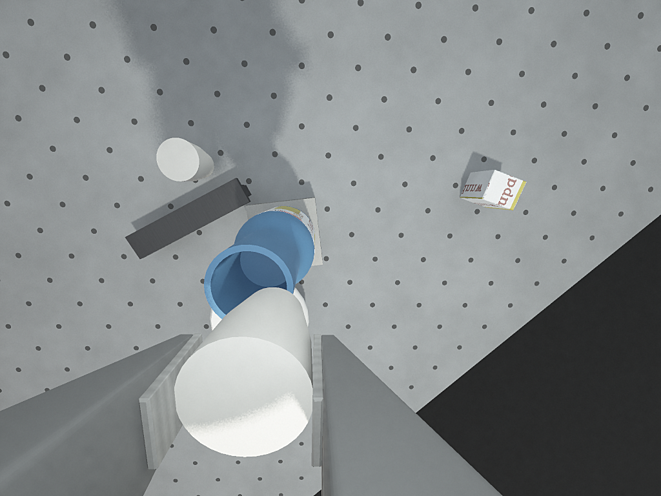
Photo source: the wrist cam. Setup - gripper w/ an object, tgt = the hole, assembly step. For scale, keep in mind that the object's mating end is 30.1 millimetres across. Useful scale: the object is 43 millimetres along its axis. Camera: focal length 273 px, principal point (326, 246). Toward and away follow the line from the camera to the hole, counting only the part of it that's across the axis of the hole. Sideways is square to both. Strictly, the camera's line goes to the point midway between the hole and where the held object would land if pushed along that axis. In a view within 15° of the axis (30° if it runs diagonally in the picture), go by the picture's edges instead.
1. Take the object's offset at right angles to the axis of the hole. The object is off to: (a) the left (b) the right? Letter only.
b

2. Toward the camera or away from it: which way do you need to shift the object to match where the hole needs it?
Toward

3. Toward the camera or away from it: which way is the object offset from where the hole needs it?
Away
